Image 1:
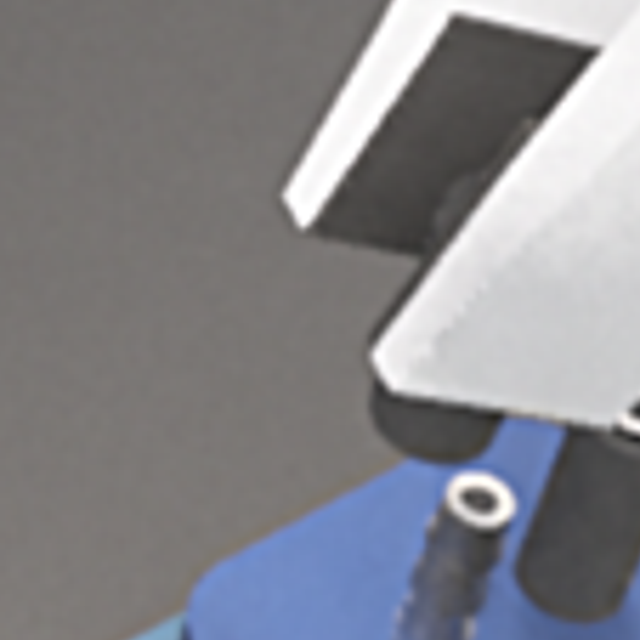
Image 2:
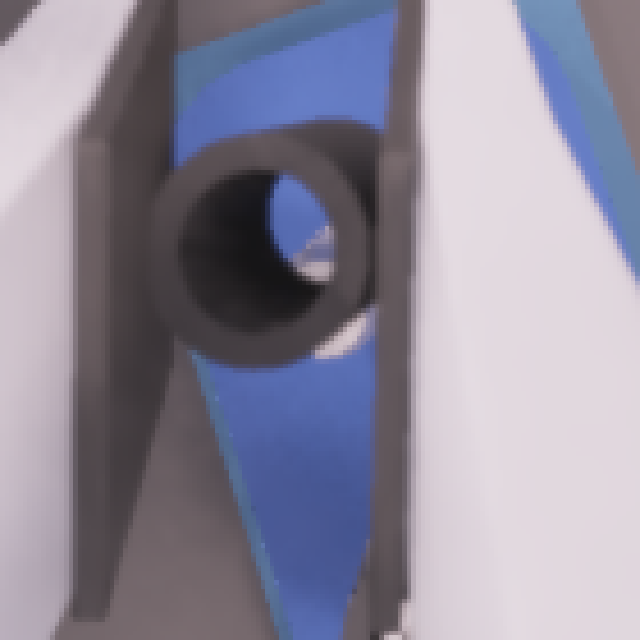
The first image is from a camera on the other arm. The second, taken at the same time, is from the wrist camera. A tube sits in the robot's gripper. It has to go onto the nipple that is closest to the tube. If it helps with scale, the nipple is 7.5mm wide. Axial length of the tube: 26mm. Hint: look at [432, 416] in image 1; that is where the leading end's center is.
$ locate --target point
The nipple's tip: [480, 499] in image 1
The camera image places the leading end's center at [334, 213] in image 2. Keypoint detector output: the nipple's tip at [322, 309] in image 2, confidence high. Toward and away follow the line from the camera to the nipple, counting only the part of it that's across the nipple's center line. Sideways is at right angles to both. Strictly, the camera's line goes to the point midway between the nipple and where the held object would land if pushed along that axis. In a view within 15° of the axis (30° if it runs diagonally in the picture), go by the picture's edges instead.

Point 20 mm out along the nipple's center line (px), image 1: [535, 348]
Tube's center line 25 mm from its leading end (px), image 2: [257, 249]
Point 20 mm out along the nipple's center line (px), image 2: [291, 349]
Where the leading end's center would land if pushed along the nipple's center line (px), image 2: [348, 201]
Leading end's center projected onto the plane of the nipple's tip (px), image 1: [405, 497]
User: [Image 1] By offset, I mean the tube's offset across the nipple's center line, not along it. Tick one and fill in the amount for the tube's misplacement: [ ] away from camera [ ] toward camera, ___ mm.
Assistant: Toward camera, 2.9 mm
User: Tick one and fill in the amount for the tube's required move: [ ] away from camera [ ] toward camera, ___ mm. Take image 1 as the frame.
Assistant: Away from camera, 2.9 mm
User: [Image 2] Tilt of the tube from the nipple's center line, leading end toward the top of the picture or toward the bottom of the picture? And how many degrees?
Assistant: 0°
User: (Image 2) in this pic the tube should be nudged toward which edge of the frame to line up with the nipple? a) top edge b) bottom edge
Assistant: b
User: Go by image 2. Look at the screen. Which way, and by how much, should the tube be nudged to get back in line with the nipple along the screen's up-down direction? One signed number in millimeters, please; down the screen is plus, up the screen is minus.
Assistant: +6.8 mm
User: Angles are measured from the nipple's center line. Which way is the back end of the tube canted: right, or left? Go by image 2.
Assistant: It's canted left.
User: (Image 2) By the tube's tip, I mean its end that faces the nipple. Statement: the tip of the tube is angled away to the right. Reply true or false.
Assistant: true
